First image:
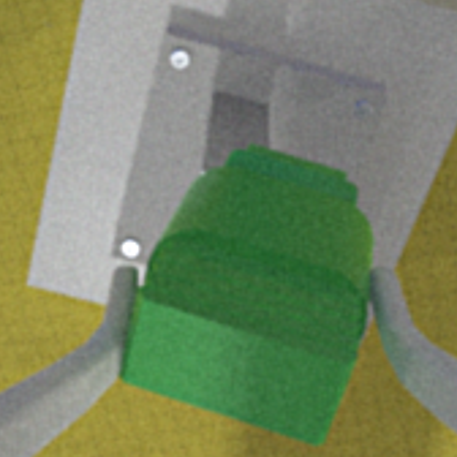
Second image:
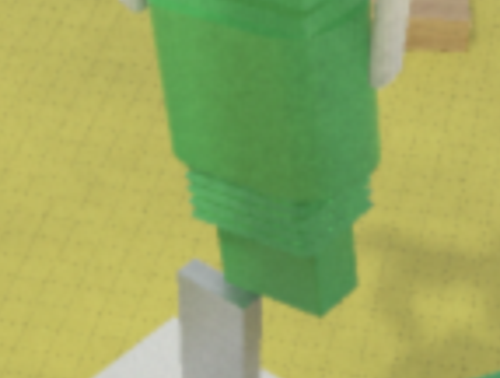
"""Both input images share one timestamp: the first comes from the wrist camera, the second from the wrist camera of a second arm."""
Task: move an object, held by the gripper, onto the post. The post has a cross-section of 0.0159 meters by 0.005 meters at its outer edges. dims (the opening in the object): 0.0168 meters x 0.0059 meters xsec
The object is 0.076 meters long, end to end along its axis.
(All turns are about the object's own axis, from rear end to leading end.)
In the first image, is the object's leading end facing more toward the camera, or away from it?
Away
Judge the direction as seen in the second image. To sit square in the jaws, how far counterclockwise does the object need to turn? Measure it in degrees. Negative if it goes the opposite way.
13.8
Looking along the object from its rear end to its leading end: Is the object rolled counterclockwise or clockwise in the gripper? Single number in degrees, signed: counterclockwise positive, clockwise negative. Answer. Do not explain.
-13.8
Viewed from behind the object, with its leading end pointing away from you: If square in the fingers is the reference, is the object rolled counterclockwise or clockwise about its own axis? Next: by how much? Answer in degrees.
13.8° clockwise
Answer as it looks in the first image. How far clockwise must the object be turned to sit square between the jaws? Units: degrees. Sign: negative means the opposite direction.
-13.8
